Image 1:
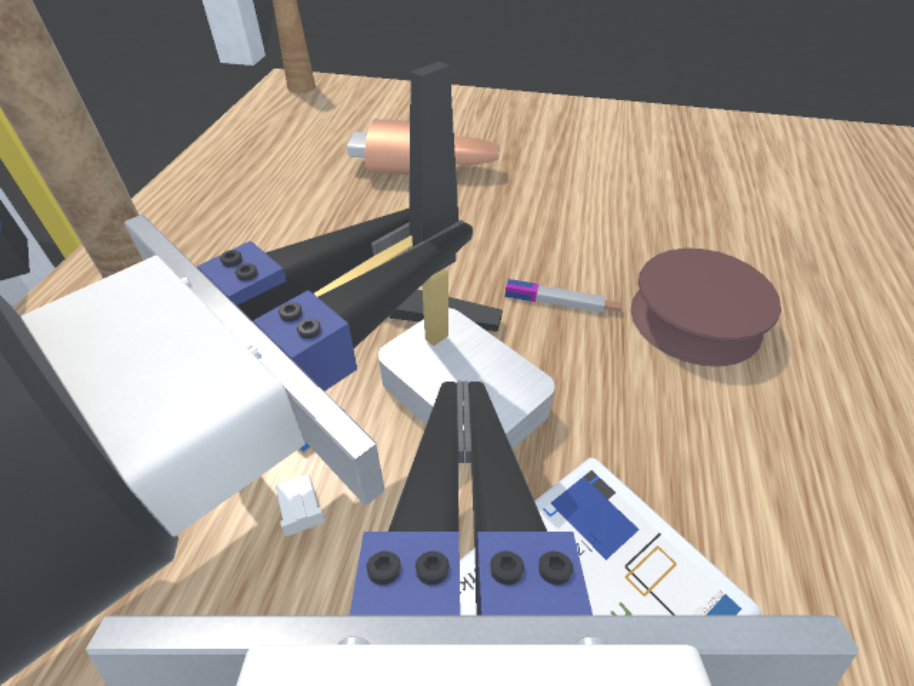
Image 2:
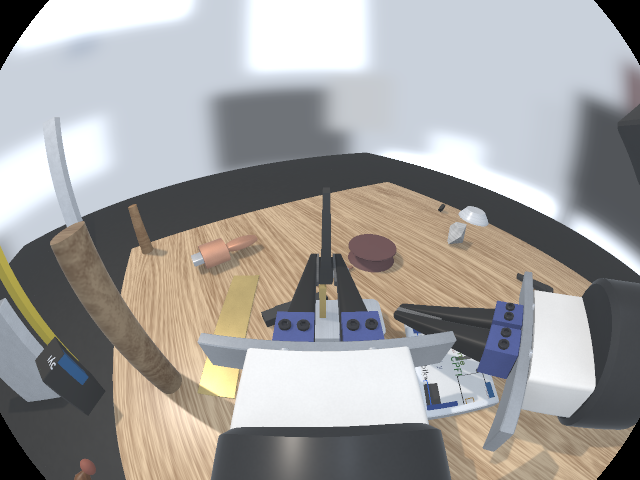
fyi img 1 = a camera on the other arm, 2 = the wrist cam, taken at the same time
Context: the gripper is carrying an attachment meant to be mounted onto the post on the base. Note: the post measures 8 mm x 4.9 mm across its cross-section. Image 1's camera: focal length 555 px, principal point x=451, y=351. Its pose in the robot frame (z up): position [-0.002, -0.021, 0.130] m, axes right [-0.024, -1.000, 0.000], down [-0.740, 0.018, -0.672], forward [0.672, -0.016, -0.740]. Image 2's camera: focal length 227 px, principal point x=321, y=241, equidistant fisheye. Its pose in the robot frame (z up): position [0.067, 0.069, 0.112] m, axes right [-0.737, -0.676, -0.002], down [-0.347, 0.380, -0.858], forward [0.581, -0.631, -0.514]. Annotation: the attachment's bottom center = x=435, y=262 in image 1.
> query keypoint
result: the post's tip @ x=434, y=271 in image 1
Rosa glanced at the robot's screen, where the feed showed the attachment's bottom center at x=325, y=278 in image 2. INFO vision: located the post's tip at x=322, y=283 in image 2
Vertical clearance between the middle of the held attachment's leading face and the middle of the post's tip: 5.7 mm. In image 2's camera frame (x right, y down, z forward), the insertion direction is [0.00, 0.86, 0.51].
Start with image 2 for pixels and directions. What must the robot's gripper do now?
Shift the attachment 2.1 mm to the left and 1.6 mm further from the camera. Then push it straight on.
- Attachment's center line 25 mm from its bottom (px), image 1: x=433, y=197
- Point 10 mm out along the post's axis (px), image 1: x=434, y=247
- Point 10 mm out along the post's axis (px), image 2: x=322, y=272
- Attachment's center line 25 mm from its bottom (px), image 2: x=326, y=247
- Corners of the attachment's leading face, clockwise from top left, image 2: x=319, y=273, x=332, y=273, x=332, y=284, x=319, y=284
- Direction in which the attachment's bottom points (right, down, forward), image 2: [0.00, 0.86, 0.51]
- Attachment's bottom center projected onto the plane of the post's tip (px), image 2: x=325, y=284
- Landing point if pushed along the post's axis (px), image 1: x=435, y=276
